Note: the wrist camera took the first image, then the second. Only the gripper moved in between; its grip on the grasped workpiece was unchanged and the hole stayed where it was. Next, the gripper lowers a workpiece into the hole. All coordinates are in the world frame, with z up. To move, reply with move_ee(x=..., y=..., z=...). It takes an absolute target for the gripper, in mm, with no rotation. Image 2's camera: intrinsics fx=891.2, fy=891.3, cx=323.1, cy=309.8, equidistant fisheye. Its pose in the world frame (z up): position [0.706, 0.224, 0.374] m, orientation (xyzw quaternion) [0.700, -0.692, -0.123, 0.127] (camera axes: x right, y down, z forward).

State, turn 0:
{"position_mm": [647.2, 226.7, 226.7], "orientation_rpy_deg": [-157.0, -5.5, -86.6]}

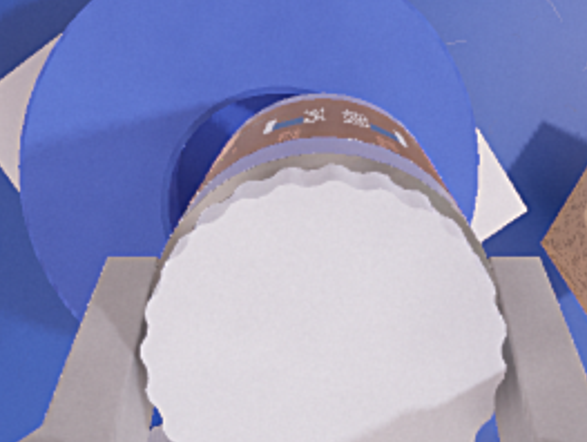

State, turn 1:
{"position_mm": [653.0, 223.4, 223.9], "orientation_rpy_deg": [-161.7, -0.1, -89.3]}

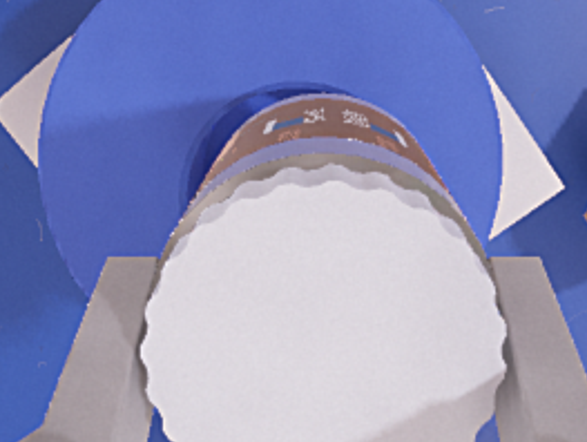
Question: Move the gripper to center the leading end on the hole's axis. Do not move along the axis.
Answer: move_ee(x=649.4, y=230.4, z=223.9)
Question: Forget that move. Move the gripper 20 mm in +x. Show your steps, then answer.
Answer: Now at [653.0, 223.4, 223.9]
Move by [20.0, 0.0, 0.0]
x: 653.0 + 20.0 = 673.0
y: 223.4 + 0.0 = 223.4
z: 223.9 + 0.0 = 223.9
Answer: move_ee(x=673.0, y=223.4, z=223.9)
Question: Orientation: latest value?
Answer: [-161.7, -0.1, -89.3]
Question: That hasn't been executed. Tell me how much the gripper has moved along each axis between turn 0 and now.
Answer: [5.8, -3.3, -2.8]
